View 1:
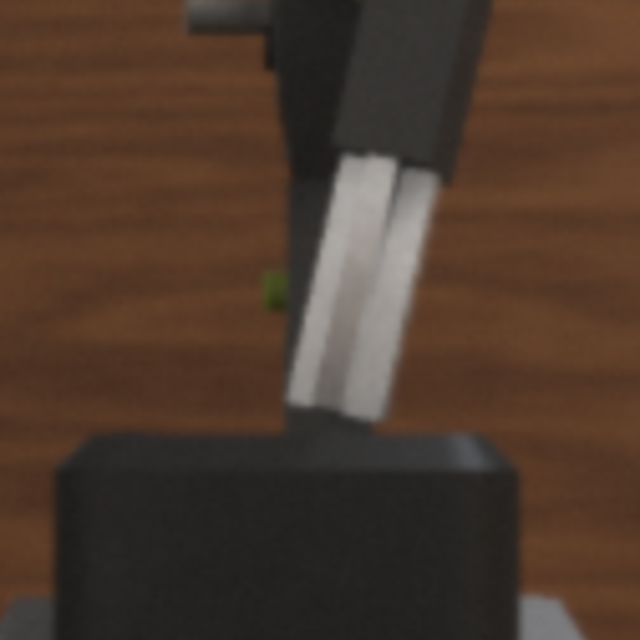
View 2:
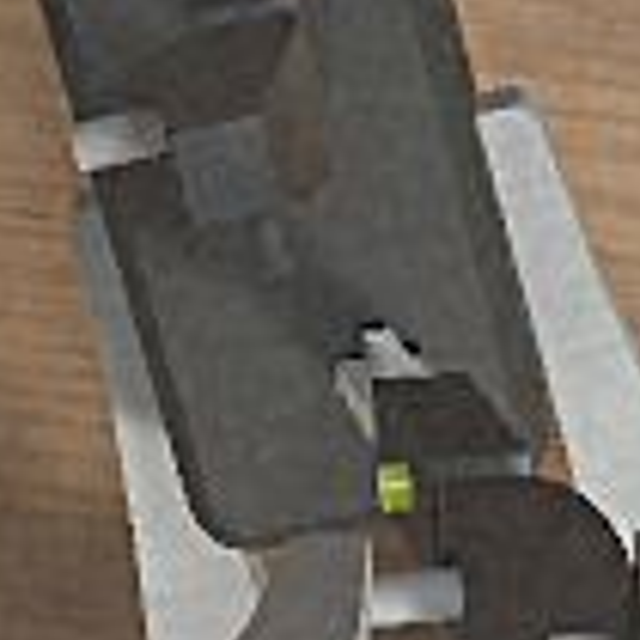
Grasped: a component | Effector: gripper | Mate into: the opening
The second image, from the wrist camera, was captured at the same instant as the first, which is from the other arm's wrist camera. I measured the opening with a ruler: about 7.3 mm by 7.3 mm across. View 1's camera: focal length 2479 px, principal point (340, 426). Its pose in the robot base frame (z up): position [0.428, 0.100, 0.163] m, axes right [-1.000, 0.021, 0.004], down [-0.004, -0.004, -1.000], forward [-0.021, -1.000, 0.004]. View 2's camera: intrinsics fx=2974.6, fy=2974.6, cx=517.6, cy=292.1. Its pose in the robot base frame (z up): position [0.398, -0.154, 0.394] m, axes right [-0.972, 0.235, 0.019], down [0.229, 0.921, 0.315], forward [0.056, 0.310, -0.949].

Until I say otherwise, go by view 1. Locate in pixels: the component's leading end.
(335, 413)

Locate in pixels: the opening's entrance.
(335, 438)

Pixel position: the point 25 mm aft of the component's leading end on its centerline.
(414, 70)

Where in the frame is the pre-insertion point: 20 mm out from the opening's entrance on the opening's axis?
(336, 156)

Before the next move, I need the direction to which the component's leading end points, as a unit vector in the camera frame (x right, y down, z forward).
[-0.22, 0.97, -0.03]

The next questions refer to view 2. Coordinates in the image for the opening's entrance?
(377, 363)

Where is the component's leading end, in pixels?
(376, 370)

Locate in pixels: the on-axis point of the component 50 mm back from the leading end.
(515, 567)

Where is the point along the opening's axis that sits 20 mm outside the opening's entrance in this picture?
(369, 446)

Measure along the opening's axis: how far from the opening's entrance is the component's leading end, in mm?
1.8 mm

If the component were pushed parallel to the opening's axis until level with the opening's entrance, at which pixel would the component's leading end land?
(377, 363)

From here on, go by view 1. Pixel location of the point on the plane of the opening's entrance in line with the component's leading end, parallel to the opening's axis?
(335, 438)

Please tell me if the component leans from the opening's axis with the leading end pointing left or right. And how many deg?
Left, 12.8°

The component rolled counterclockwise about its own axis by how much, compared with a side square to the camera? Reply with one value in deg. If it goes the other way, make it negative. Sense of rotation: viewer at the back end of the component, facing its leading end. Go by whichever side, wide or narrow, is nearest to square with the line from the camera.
-13.0

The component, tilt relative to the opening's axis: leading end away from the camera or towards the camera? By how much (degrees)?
Towards, 0.1°

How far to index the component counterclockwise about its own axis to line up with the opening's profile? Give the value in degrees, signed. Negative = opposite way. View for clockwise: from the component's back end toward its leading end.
13.6

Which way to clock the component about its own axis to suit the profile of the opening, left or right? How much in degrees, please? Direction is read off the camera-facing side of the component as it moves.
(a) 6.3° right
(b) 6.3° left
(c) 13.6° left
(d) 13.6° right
d

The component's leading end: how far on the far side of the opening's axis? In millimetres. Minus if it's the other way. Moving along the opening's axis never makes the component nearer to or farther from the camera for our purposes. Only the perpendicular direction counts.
0.0

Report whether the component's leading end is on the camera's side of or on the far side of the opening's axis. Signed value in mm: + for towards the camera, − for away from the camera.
0.0

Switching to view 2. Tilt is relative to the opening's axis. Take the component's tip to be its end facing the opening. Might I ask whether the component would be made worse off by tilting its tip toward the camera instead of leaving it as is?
No
